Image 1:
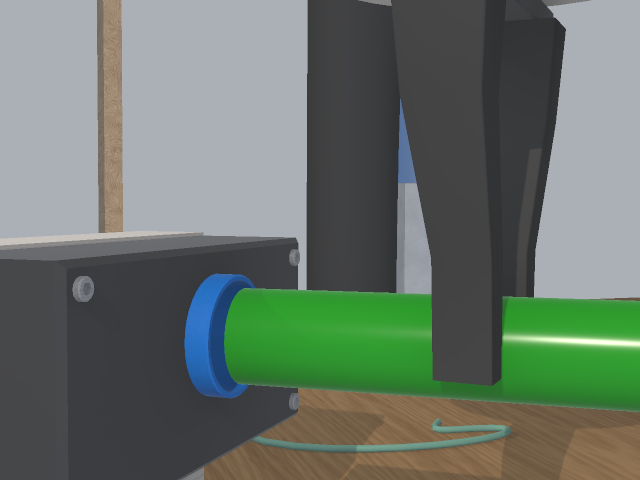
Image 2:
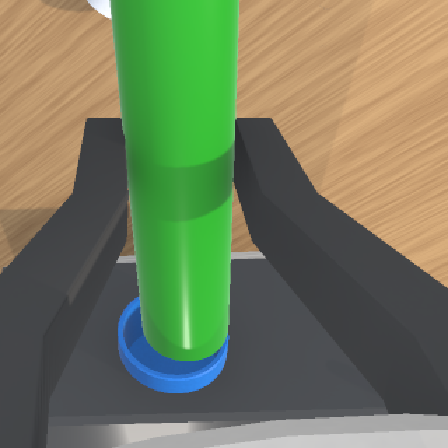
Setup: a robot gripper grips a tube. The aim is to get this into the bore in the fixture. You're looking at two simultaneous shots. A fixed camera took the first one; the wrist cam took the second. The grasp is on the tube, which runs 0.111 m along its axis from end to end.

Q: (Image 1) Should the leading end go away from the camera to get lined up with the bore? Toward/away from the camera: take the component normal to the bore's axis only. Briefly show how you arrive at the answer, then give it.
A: Image 1: leading end at (244, 335), bore at (237, 336)
Image 2: leading end at (184, 323), bore at (172, 329)
Let g be the gap along the axis, d the offset away from image 1's camera, and s the offset downward in image 1
s ≈ -0.2 mm
In image 1 it looks 1.6 mm out along the axis: 0.89 g + 0.45 d = 1.6
In image 2 it looks 3.1 mm across the axis (right is positive): -1.0 d + 0.04 s = 3.1
Solving: g = 3.4 mm, d = -3.1 mm
Answer: Yes

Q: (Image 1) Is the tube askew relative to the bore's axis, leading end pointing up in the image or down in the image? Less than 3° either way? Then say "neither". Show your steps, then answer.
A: Leading end at (244, 335)
50 mm back along its center line: (458, 346)
If it were straight, that would be at (455, 350)
The difference has a component of 3.6 px up in the image
At about 4.72 px/mm, that's 3.6 / 4.72 = 0.8 mm
Its rear end leans asin(0.8 / 50) = 1° that way, so its leading end points down in the image
Answer: neither

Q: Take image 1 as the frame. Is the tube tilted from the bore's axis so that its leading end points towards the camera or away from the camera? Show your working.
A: Leading end at (244, 335)
50 mm back along its center line: (458, 346)
If it were straight, that would be at (455, 350)
The difference has a component of 3.0 px away from the camera
At about 1.05 px/mm, that's 3.0 / 1.05 = 2.9 mm
Its rear end leans asin(2.9 / 50) = 3° that way, so its leading end points towards the camera
Answer: Towards

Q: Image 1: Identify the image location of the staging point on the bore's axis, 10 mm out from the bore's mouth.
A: (275, 338)

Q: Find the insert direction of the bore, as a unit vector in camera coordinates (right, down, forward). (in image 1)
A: [-0.93, -0.02, 0.37]

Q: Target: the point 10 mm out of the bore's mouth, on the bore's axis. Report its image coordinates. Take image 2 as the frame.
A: (173, 305)

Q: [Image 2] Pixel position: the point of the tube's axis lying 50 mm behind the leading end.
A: (179, 174)

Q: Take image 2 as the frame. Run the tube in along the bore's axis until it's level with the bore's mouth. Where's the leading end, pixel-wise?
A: (184, 331)

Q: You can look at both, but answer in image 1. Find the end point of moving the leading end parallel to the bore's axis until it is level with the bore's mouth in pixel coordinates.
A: (231, 335)

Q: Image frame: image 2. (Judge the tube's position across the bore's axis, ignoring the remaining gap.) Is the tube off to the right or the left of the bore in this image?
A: The right
